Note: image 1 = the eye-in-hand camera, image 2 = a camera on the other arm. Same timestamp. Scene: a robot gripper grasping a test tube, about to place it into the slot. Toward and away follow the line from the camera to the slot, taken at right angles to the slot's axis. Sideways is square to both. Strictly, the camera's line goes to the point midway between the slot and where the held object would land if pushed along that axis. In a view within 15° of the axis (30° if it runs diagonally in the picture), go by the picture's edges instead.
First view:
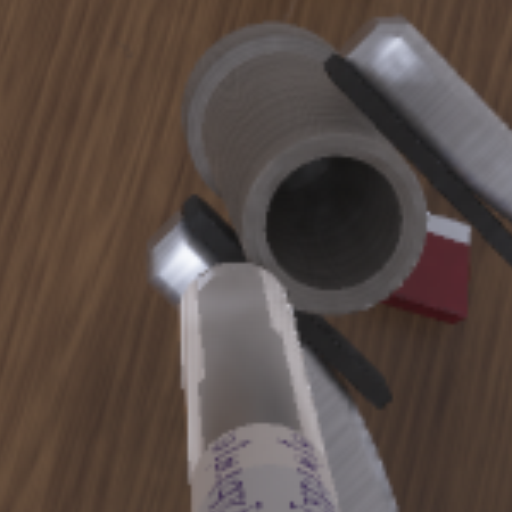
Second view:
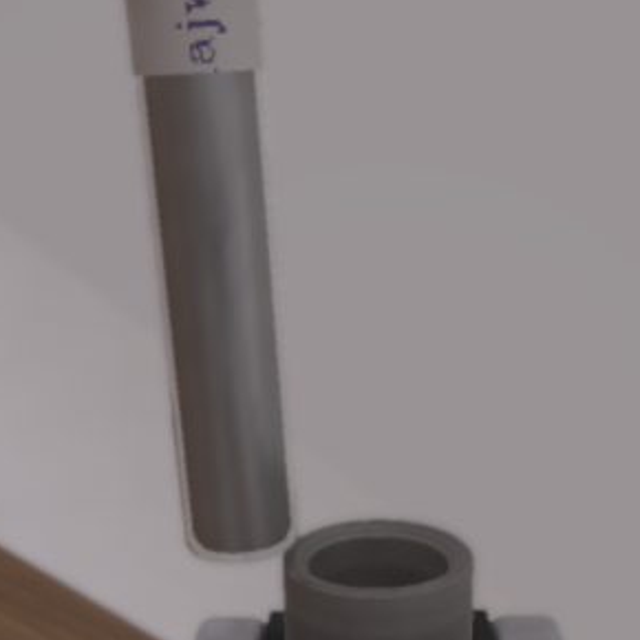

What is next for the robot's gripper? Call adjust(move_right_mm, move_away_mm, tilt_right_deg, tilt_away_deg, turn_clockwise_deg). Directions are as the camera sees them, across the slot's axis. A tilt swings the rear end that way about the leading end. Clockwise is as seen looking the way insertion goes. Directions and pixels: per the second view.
adjust(12.7, -1.8, 3, -3, 0)
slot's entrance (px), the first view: (335, 227)
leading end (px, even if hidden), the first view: (234, 313)
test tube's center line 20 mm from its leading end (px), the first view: (245, 386)
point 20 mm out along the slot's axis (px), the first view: (371, 290)
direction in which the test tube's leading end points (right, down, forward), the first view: [-0.09, -0.40, 0.91]
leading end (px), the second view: (243, 545)
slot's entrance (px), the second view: (378, 553)
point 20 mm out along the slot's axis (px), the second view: (377, 348)
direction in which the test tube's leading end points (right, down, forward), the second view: [0.05, 0.94, 0.33]
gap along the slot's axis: 0.5 mm
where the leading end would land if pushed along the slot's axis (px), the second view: (244, 549)
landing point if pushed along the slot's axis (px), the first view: (234, 311)

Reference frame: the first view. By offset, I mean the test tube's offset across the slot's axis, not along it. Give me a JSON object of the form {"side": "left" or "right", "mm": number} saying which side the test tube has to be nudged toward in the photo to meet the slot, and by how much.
{"side": "right", "mm": 12.4}
